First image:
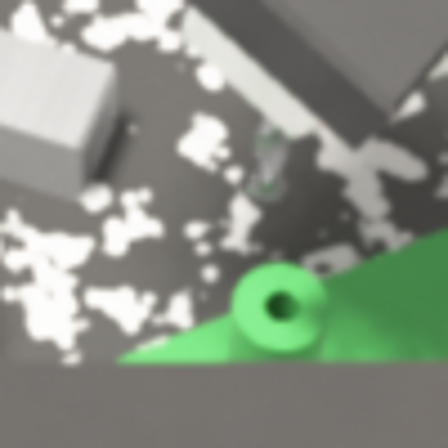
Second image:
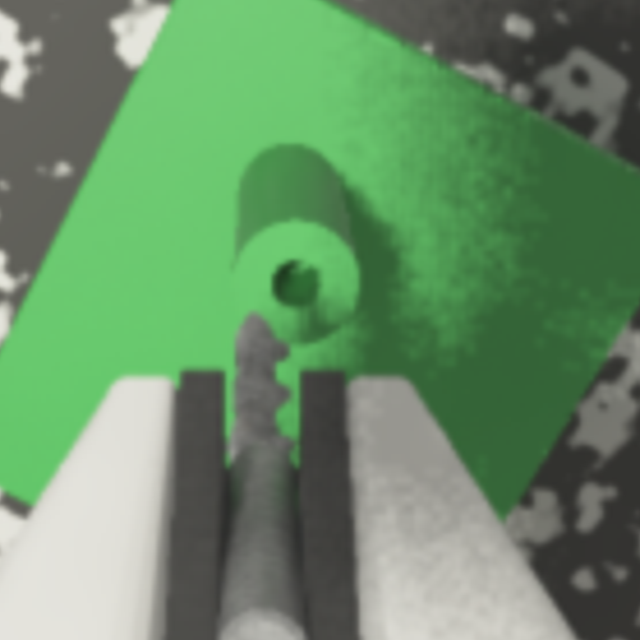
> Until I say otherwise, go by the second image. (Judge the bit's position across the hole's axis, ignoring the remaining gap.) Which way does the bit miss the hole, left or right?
left
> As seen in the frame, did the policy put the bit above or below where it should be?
Above
